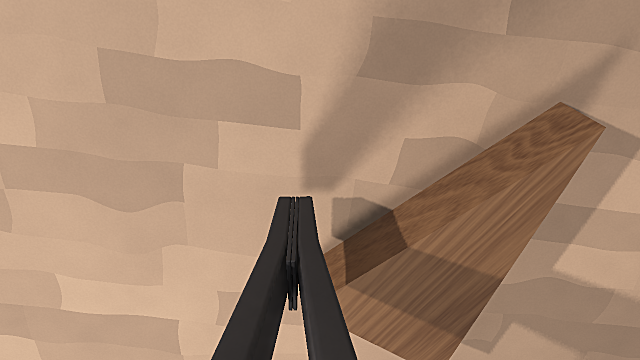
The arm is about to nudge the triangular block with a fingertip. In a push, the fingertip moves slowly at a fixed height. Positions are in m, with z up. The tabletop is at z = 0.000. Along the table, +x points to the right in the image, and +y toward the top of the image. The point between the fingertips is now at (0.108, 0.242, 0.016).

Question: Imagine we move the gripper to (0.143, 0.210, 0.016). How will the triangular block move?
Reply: It slides, and turns counterclockwise by about 25° (seen from above).
